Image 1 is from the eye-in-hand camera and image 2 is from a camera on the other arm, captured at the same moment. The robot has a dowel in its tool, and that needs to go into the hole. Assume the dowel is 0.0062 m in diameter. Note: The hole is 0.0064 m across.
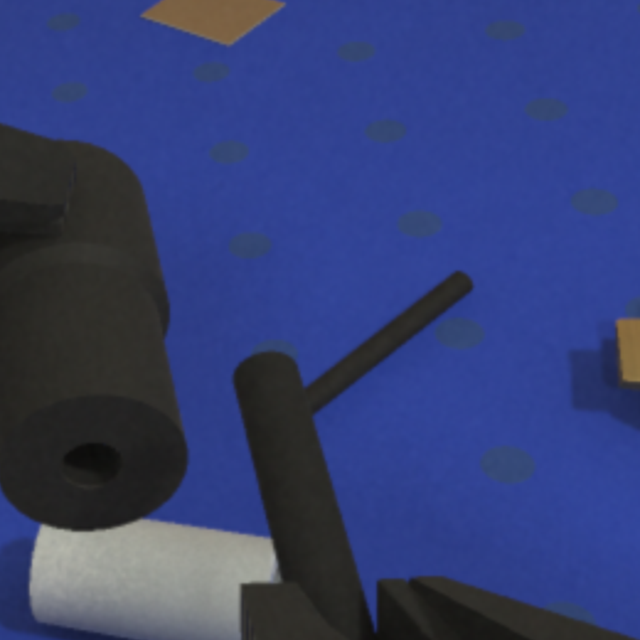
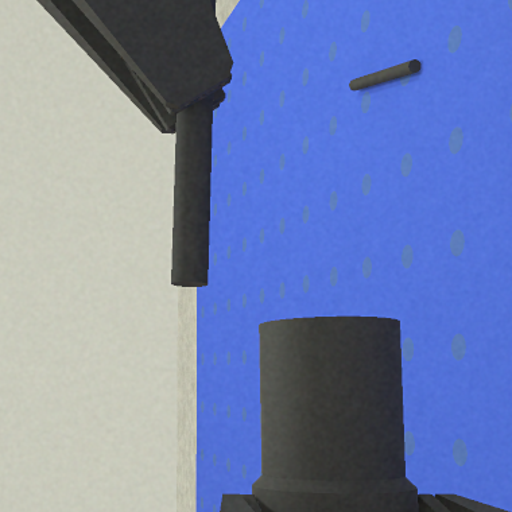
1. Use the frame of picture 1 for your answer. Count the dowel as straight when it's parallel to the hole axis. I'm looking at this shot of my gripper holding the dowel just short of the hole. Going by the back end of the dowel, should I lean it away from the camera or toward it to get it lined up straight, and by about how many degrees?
Toward the camera, 2.3°
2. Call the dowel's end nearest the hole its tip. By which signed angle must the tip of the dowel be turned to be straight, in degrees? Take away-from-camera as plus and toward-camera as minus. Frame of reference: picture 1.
+2.3°
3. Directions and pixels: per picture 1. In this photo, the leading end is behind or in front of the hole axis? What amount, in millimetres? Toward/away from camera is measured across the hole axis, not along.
in front, 15.7 mm
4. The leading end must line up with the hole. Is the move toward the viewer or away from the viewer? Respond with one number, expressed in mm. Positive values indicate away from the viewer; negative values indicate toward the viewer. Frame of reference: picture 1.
15.7
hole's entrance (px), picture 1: [92, 465]
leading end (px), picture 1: [265, 375]
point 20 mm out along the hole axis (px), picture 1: [114, 614]
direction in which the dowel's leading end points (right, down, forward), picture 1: [-0.02, -0.66, 0.75]
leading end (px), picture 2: [189, 284]
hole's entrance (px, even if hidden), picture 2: [328, 323]
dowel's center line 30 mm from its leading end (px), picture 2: [194, 109]
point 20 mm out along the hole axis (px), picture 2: [324, 191]
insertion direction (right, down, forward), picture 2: [0.00, 0.99, -0.10]
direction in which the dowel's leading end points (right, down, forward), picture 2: [-0.04, 0.99, -0.10]
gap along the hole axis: 8.1 mm
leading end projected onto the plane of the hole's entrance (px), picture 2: [190, 332]
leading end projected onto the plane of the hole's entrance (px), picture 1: [249, 320]
